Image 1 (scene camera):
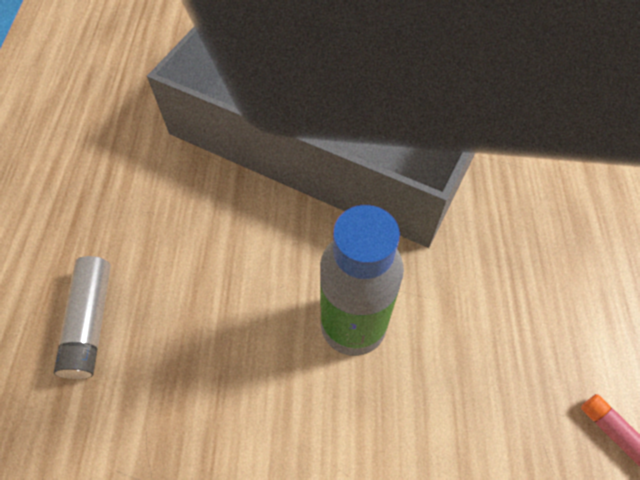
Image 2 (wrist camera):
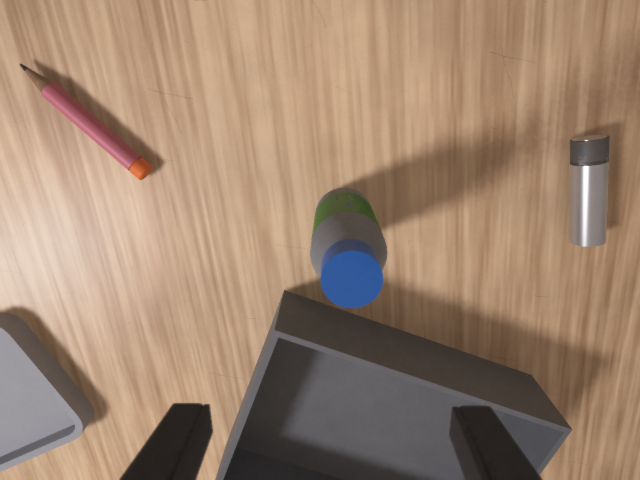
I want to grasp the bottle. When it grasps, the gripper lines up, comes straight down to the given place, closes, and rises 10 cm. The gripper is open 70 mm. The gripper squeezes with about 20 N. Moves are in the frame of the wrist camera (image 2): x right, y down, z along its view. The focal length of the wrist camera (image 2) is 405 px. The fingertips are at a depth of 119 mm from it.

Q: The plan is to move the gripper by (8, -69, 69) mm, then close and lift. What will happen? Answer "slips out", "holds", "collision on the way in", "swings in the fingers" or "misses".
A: misses

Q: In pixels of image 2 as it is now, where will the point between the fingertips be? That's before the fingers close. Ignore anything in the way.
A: (342, 205)
